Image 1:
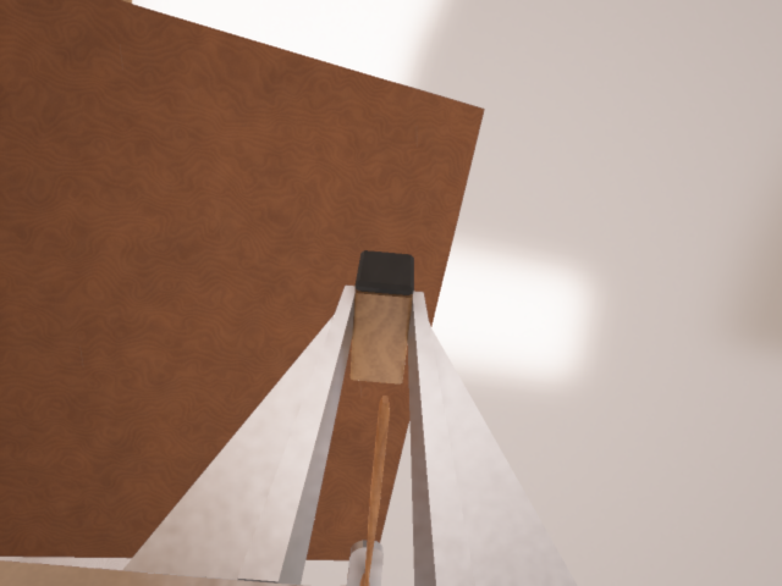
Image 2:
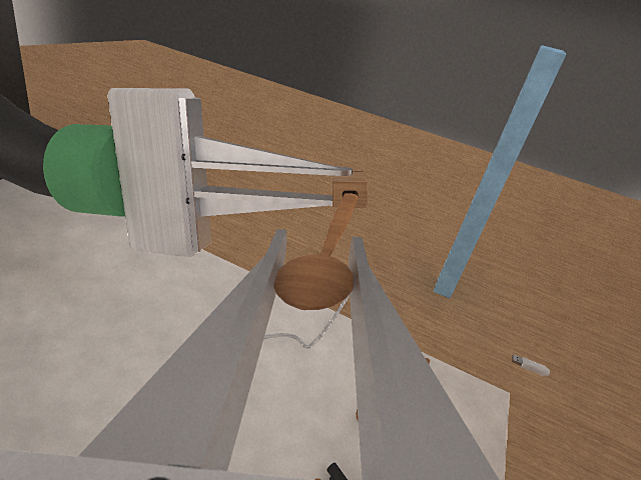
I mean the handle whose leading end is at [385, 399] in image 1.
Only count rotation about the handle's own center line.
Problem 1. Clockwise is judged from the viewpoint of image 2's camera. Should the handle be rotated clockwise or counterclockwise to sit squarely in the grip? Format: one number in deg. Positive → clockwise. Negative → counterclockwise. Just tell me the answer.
0
